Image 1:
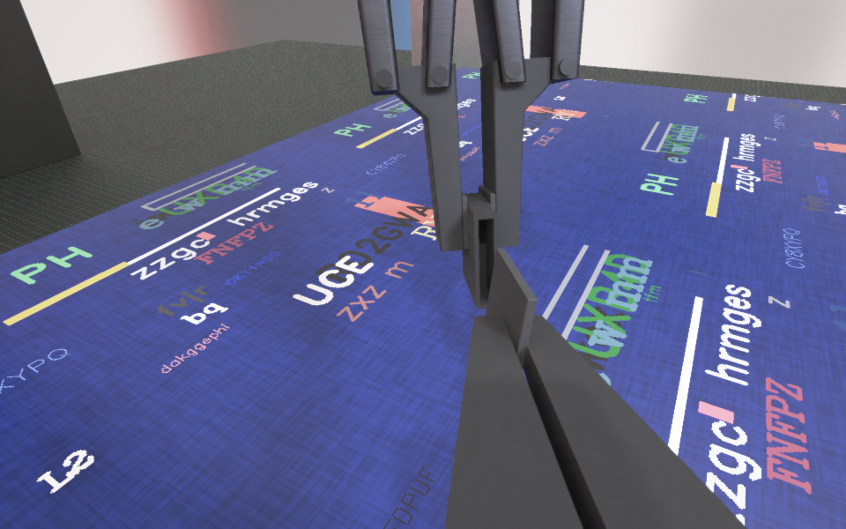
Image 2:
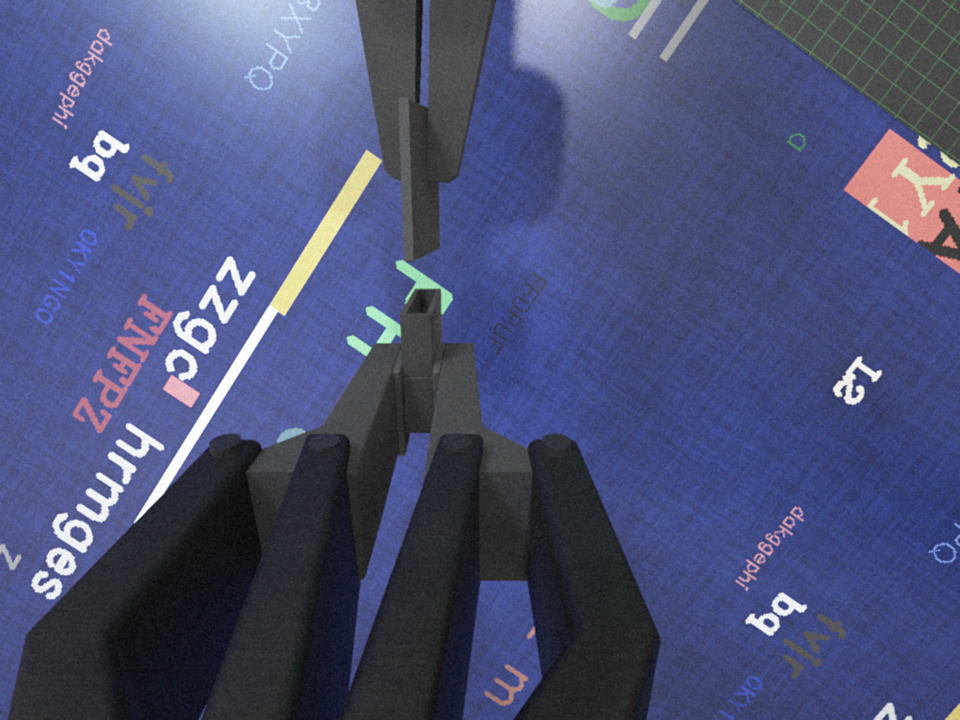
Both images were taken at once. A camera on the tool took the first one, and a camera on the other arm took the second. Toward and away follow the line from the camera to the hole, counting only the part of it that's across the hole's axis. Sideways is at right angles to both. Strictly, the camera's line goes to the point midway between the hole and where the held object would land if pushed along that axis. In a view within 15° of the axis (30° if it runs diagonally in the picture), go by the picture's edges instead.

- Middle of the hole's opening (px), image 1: [486, 263]
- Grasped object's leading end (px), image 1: [493, 289]
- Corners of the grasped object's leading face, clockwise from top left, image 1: [496, 247], [504, 248], [490, 329], [482, 328]
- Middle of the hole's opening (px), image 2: [422, 300]
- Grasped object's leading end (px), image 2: [423, 254]
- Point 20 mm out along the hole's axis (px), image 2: [419, 212]
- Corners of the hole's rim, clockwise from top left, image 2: [419, 289], [436, 289], [426, 313], [406, 313]
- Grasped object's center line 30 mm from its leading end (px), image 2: [420, 115]
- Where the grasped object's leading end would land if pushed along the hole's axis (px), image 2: [424, 296]
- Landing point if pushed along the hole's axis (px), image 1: [486, 276]
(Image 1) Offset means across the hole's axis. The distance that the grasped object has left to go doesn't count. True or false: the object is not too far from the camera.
False
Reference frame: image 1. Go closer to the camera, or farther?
Closer.
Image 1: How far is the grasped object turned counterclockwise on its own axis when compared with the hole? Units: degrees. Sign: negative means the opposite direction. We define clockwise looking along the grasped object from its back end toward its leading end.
-10
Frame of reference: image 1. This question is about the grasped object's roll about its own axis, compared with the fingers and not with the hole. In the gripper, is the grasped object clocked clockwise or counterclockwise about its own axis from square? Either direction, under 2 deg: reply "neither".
Clockwise
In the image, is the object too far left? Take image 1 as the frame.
Yes
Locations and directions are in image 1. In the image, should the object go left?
No
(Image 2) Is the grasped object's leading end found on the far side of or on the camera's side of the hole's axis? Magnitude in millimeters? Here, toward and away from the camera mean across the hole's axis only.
Far side, 4 mm
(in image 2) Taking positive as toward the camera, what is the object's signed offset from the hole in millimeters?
-4 mm
